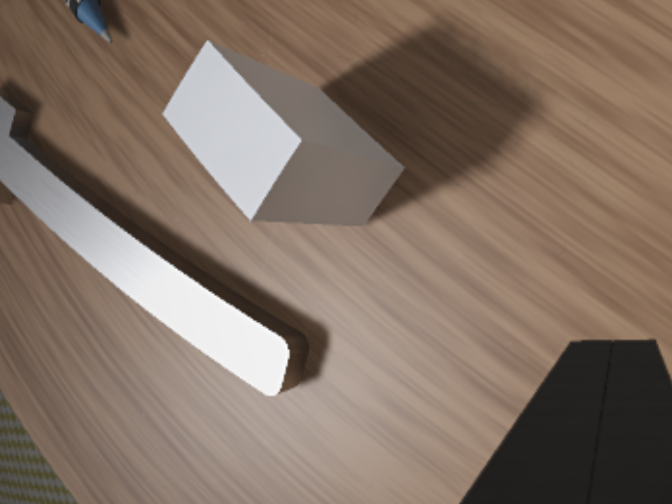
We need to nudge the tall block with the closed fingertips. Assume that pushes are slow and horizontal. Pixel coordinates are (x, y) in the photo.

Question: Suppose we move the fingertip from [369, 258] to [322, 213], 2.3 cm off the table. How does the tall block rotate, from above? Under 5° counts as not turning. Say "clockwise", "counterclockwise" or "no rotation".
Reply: clockwise
